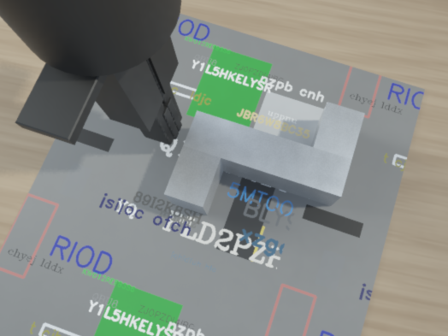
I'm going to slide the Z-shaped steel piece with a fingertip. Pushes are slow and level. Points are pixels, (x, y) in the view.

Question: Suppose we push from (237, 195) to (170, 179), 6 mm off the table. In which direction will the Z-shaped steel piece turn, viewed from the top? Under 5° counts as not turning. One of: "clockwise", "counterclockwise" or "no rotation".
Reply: clockwise
